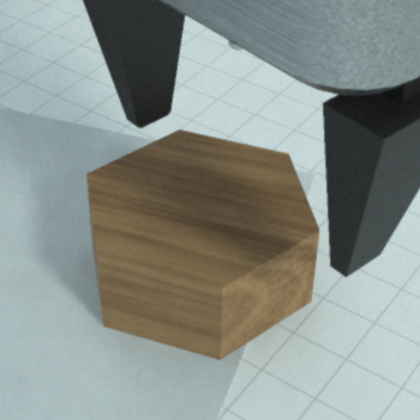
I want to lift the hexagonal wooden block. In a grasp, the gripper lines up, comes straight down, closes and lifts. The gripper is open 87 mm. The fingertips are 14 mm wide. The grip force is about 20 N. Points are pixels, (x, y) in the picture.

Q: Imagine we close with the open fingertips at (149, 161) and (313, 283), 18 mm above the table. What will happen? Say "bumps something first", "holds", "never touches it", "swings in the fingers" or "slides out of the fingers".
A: holds
